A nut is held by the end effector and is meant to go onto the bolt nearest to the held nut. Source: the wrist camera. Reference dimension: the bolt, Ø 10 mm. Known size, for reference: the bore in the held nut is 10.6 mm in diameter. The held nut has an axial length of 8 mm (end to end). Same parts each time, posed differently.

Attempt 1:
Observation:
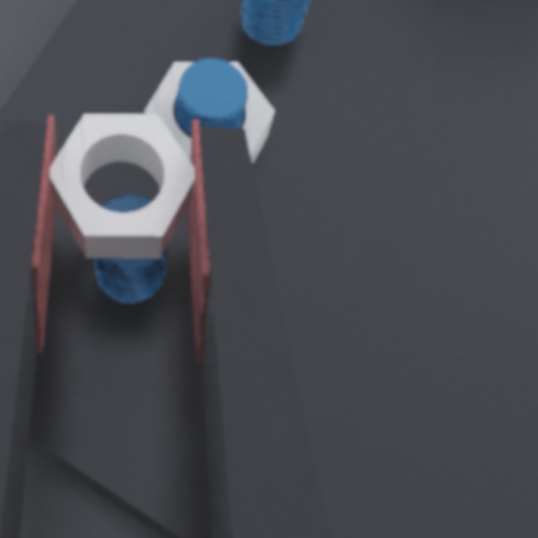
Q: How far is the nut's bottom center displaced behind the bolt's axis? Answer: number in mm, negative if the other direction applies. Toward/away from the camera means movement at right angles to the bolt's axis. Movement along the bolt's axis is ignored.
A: 4.0
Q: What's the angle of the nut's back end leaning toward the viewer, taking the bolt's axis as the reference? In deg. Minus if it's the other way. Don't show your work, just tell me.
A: 0
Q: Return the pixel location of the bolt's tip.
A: (131,229)

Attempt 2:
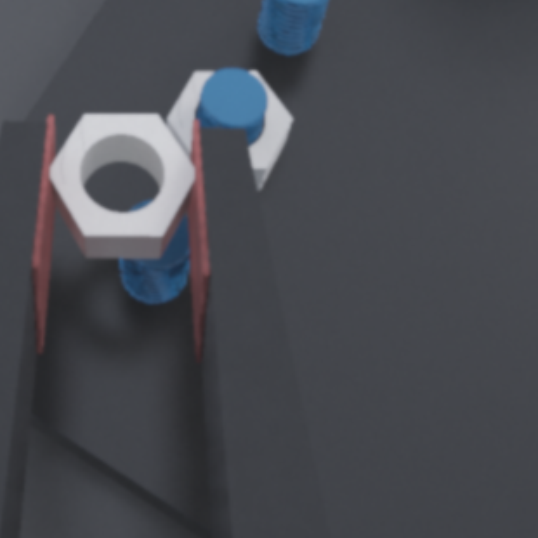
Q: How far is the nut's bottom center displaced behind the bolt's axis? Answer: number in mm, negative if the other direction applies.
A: 2.0
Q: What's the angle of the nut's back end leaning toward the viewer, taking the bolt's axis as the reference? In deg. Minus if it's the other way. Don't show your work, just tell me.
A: 0
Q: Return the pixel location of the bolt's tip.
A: (157,233)
